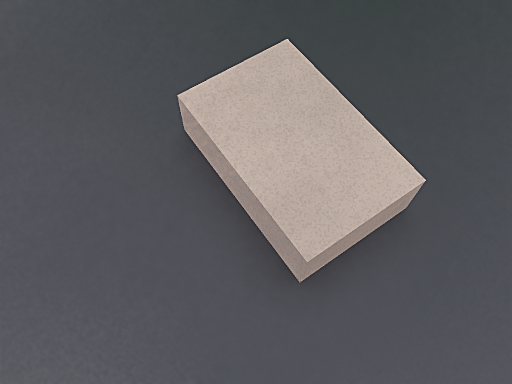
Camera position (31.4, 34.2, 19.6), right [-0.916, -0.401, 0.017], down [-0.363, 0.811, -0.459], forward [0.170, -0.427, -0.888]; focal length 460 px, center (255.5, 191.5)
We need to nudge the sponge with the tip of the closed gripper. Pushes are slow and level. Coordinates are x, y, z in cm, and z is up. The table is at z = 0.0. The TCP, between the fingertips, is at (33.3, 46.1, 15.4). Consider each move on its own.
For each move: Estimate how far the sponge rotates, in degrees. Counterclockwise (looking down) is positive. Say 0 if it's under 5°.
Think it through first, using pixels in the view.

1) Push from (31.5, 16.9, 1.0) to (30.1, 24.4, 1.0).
Center of mass: (293, 152)
Path: (382, 85) to (363, 216)
Looking along the push, its line passes 3.7 cm left of the center of mass.
Pushing on the left turns it clockwise.
Answer: -29

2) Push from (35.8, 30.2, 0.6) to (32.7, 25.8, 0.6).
Center of mass: (293, 152)
Path: (190, 284) to (296, 224)
Looking along the push, its line passes 2.9 cm right of the center of mass.
Pushing on the right turns it counterclockwise.
Answer: 13

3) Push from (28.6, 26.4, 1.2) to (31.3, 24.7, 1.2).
Center of mass: (293, 152)
Path: (385, 267) to (338, 210)
The line of the push goes through the center of mass.
That leaves almost no lever to turn it.
Answer: 0

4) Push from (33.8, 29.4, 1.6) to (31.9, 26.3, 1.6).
Center of mass: (293, 152)
Path: (242, 279) to (313, 231)
Looking along the push, its line passes 3.7 cm right of the center of mass.
Pushing on the right turns it counterclockwise.
Answer: 13

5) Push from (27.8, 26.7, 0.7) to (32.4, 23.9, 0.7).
Center of mass: (293, 152)
Path: (398, 284) to (319, 191)
The line of the push goes through the center of mass.
That leaves almost no lever to turn it.
Answer: 0

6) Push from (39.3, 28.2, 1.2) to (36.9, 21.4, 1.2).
Center of mass: (293, 152)
Path: (139, 208) to (252, 113)
Looking along the push, its line passes 3.0 cm left of the center of mass.
Pushing on the left turns it clockwise.
Answer: -27
